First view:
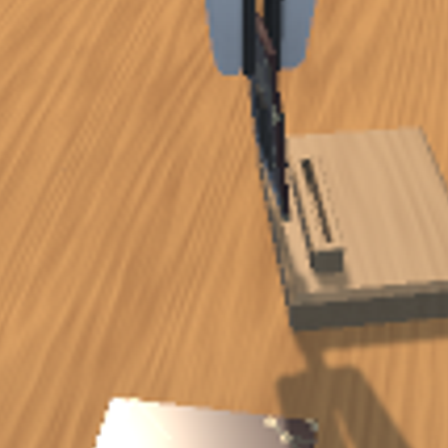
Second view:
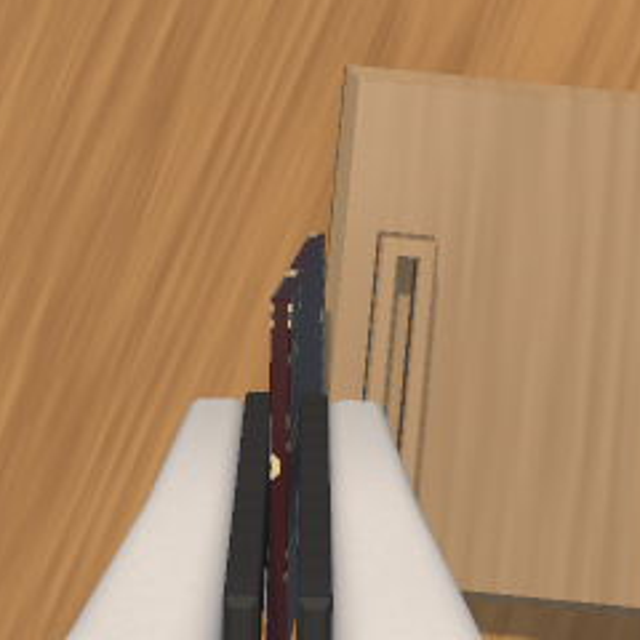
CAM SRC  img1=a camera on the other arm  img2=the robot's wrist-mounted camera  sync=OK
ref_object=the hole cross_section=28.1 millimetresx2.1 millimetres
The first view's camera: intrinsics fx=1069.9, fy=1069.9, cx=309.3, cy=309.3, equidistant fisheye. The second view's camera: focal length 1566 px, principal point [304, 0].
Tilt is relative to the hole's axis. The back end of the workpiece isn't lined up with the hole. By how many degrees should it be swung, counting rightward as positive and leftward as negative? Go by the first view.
+4°

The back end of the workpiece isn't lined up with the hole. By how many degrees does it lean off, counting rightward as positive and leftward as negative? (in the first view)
-4°

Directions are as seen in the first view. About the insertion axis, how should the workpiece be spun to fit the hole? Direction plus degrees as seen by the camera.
CW 5°

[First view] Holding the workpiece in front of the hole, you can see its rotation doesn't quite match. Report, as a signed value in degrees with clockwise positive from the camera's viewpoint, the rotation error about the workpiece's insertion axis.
-5 degrees

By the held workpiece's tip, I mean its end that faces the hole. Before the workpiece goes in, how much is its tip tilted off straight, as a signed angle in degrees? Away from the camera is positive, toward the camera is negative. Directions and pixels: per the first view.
+3°

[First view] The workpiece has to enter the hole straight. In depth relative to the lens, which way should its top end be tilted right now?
Away from the lens

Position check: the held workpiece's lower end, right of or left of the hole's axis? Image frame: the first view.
left

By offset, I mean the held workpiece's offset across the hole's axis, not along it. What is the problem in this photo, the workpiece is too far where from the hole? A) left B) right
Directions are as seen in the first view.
A

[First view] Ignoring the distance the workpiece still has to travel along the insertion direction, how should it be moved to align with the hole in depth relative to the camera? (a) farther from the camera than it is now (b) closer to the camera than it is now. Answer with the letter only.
b
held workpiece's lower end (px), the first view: [272, 178]
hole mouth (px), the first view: [316, 198]
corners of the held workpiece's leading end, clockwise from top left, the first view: [254, 139], [262, 138], [291, 221], [282, 223]
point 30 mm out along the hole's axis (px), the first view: [319, 69]
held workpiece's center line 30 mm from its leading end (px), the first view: [259, 51]
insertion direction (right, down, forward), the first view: [-0.02, 0.73, 0.68]
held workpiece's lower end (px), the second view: [316, 370]
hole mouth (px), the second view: [395, 395]
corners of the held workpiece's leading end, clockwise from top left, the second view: [310, 233], [325, 233], [321, 508], [306, 508]
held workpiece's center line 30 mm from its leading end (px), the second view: [287, 452]
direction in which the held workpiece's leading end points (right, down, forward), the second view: [0.09, 0.01, 1.00]
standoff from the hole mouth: 4 mm
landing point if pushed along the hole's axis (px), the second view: [315, 363]
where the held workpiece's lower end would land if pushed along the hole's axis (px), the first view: [272, 194]

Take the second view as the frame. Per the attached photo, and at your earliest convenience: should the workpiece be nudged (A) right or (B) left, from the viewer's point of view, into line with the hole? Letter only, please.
A

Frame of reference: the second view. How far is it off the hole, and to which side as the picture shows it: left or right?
8 mm to the left

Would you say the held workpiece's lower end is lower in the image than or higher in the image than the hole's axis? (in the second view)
higher

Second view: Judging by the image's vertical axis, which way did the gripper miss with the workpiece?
Up
